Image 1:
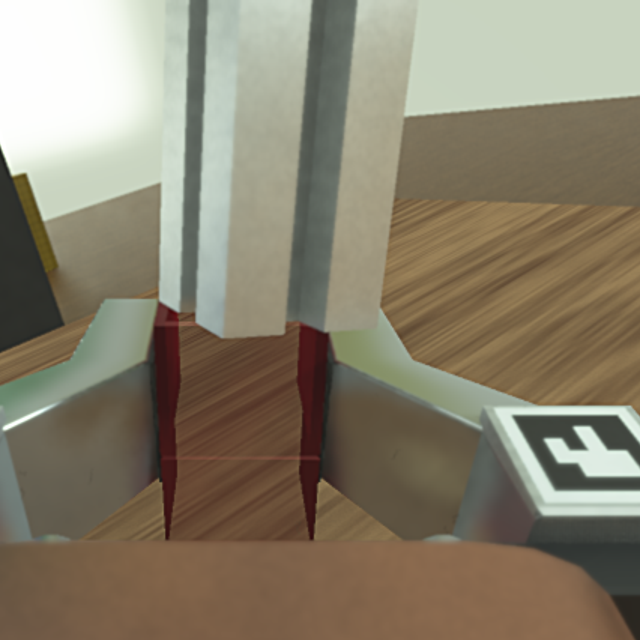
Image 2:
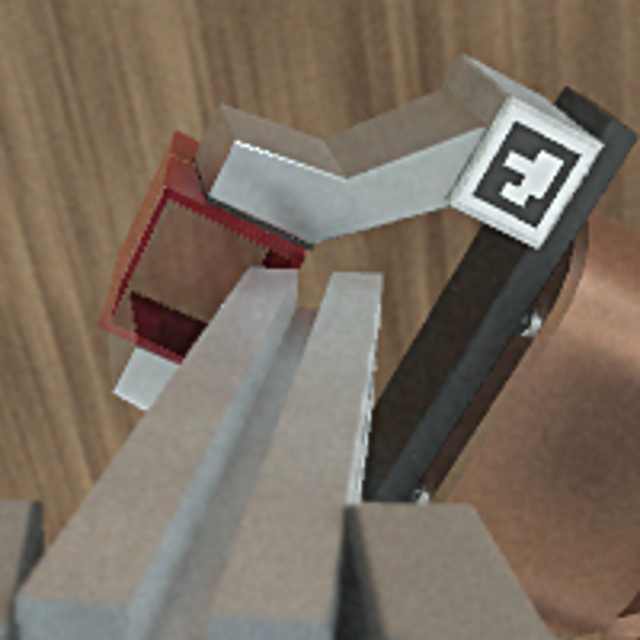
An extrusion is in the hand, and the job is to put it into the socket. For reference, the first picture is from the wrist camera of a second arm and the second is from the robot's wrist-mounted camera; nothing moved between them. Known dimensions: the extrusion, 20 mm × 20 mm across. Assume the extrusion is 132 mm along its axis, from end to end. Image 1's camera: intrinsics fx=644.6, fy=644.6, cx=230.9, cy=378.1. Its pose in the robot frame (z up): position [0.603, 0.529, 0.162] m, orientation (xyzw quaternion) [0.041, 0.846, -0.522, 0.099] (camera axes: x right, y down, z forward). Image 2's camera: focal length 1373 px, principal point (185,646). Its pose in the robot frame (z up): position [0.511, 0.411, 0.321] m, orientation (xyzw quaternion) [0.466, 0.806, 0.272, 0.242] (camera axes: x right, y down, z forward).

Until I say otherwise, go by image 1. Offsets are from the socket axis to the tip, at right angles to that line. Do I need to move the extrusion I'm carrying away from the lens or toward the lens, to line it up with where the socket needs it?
I need to move it away from the lens.
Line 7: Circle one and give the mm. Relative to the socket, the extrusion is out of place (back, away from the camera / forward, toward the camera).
Forward, toward the camera, 17.8 mm
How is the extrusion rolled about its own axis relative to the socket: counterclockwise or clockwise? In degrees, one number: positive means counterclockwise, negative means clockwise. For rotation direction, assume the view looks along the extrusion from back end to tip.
+25
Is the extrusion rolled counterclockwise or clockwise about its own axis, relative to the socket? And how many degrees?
counterclockwise, 25 deg
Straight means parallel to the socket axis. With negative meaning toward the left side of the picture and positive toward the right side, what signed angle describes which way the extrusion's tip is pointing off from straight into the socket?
-3°
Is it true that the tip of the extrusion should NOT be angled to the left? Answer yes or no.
yes
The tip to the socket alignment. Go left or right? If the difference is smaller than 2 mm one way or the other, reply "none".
left
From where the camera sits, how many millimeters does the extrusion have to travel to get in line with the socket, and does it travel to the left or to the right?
3.1 mm, to the left
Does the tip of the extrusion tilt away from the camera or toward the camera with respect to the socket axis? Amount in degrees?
toward, 9 deg
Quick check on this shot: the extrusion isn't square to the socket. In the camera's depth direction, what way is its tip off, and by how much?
Toward the camera, 9°
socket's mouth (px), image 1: (240,295)
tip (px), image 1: (262,313)
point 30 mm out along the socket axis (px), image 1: (241,78)
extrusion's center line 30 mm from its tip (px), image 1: (281,46)
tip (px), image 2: (311,337)
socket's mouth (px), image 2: (200,292)
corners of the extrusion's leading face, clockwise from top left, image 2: (249,267), (383,273), (372,406), (243,397)
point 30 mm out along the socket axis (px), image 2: (193,359)
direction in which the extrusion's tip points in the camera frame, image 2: [0.16, -0.41, 0.90]
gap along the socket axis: 4.0 mm
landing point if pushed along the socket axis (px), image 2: (310,329)
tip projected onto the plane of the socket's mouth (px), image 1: (261,343)
